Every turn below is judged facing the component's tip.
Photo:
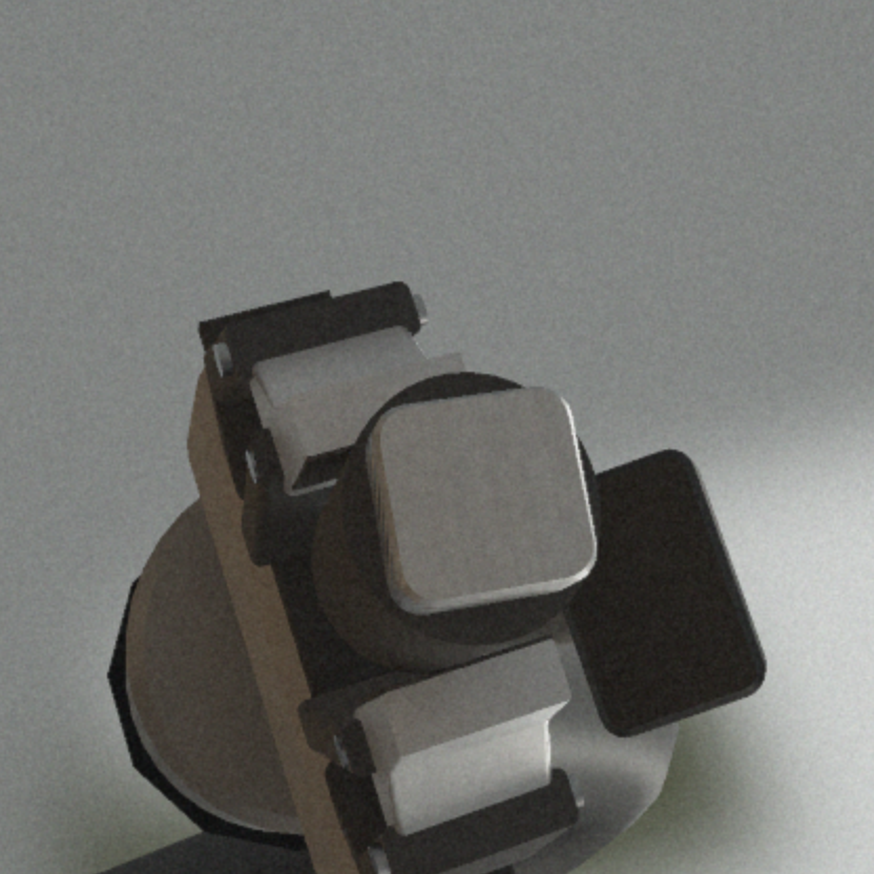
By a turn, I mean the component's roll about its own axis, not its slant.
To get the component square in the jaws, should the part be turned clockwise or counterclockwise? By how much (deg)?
Counterclockwise, 7.6°
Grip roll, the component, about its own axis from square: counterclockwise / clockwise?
Clockwise
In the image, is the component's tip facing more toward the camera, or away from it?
Toward
